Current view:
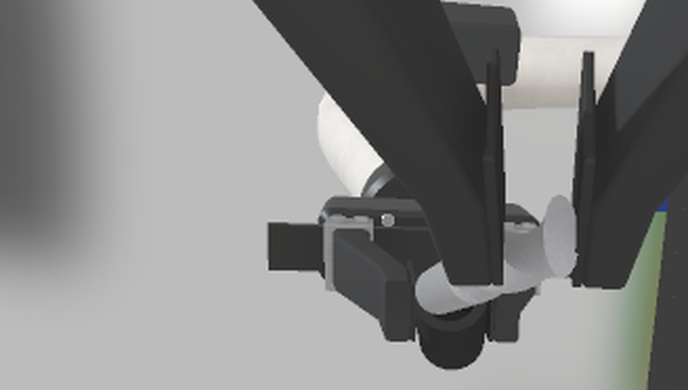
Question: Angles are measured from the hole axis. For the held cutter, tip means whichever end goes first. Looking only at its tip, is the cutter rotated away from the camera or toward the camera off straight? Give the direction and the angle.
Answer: Away from the camera, 17.6°

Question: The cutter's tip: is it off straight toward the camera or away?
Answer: Away, by 17.6°.

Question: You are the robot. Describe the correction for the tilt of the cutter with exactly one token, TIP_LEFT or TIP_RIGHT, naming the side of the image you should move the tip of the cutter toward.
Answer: TIP_RIGHT

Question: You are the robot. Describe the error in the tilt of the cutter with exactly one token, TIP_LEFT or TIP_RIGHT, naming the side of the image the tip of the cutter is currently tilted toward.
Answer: TIP_LEFT

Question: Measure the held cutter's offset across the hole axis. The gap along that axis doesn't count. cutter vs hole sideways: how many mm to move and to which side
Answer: 3 mm, right

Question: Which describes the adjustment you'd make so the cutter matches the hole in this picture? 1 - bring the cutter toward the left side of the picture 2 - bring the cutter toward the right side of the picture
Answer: 2

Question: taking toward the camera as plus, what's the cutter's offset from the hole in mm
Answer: +1 mm
